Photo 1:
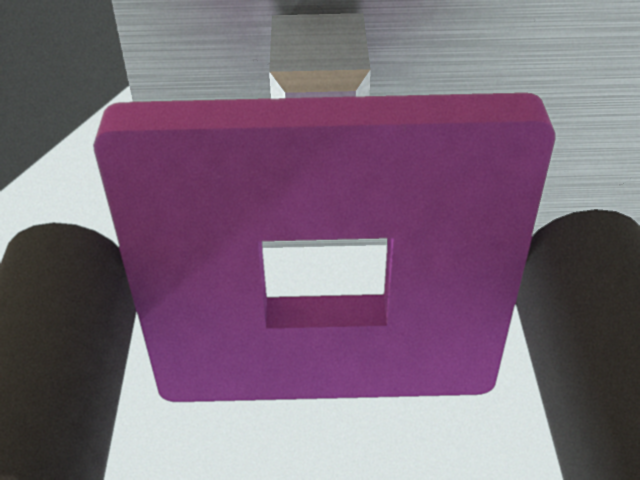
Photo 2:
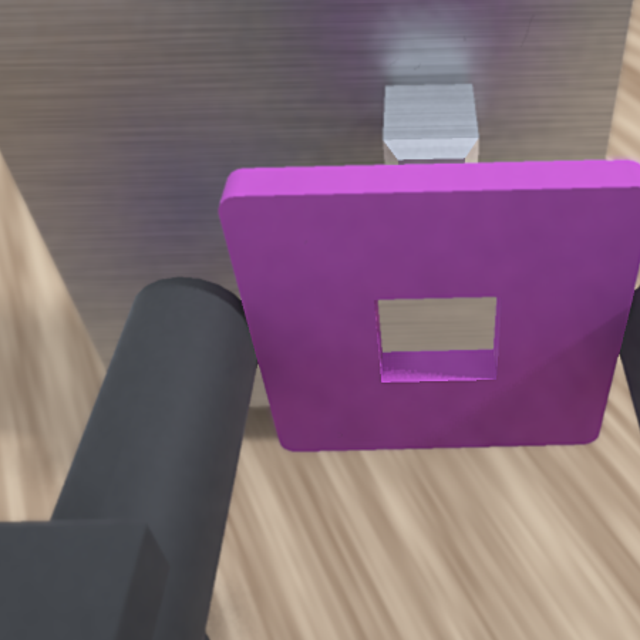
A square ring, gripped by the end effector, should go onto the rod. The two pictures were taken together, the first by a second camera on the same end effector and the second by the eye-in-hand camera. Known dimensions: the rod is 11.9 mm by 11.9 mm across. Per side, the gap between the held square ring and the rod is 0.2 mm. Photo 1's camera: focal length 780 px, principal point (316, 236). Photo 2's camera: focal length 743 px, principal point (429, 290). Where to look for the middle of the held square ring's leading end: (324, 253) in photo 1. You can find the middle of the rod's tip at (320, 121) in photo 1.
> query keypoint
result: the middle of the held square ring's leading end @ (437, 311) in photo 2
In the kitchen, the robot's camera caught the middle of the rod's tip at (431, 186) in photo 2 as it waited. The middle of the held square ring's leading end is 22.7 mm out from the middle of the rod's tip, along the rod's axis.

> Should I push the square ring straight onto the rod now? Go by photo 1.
Yes. It's lined up and straight, so guide it straight on.
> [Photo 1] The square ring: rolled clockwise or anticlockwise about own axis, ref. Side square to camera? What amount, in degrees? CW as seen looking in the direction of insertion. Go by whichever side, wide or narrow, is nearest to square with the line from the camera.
1° clockwise
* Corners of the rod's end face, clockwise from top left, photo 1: (284, 92), (355, 91), (354, 147), (287, 149)
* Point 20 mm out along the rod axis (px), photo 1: (325, 234)
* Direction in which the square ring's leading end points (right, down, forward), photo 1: [-0.02, -0.69, 0.72]
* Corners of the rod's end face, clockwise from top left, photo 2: (397, 159), (465, 158), (463, 211), (400, 213)
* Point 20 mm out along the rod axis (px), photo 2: (435, 294)
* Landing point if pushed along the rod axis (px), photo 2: (432, 185)
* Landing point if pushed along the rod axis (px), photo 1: (319, 122)
